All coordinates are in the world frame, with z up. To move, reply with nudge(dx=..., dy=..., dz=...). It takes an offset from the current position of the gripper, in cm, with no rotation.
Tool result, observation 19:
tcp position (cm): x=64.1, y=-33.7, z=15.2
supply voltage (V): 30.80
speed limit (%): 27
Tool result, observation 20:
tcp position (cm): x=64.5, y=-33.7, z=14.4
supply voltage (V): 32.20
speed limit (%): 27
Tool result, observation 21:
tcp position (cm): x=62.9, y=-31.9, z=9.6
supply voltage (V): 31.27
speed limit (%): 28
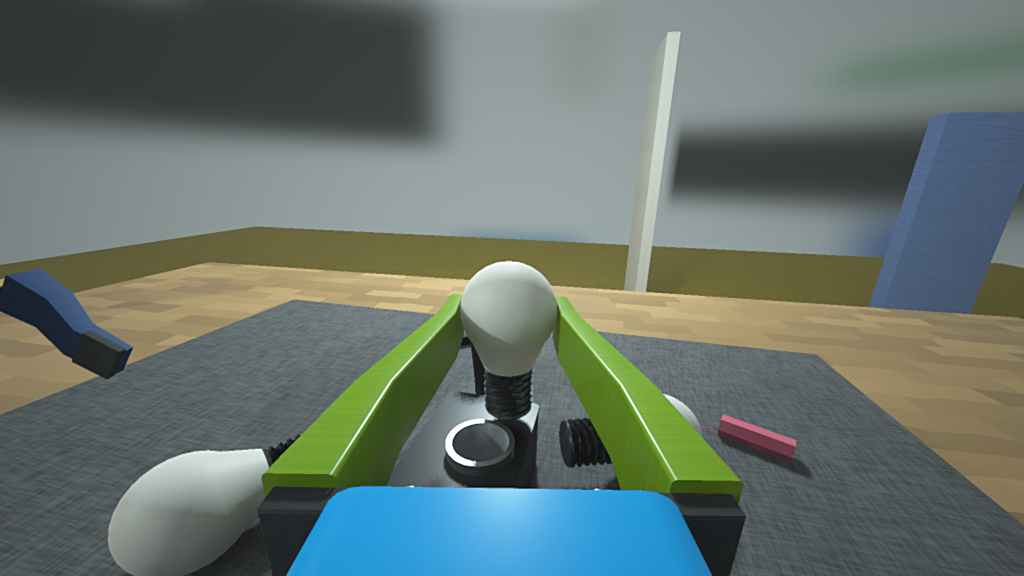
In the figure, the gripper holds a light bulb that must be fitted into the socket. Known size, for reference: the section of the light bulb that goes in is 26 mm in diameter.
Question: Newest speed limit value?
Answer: 28%
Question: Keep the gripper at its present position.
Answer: nudge(dx=0.0, dy=0.0, dz=0.0)
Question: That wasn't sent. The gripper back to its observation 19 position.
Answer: nudge(dx=1.2, dy=-1.8, dz=5.6)
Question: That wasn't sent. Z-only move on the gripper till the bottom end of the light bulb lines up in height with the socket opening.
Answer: nudge(dx=0.0, dy=0.0, dz=-0.3)
